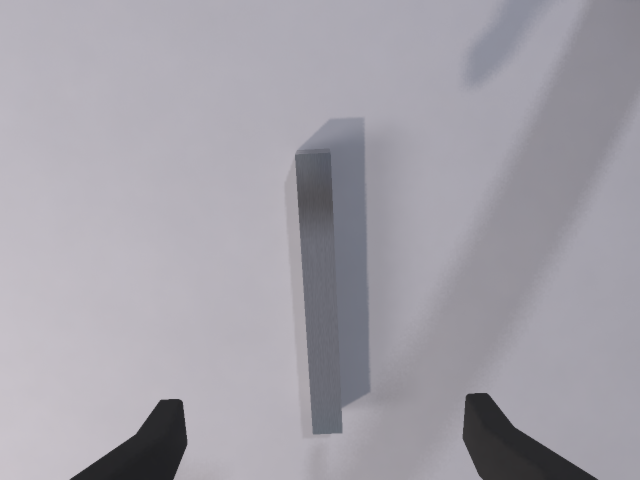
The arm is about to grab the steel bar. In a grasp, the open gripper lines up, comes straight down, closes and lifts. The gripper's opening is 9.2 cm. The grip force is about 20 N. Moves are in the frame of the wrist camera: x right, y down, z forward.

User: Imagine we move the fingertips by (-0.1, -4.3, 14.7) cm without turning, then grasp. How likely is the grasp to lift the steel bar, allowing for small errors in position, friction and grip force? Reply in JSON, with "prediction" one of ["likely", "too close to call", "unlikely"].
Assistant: {"prediction": "likely"}

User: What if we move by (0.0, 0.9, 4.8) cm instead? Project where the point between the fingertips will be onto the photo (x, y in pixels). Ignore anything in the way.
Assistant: (323, 398)

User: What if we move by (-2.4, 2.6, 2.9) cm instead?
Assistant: (263, 457)

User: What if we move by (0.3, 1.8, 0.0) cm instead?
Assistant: (332, 475)

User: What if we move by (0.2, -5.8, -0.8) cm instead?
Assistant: (329, 244)
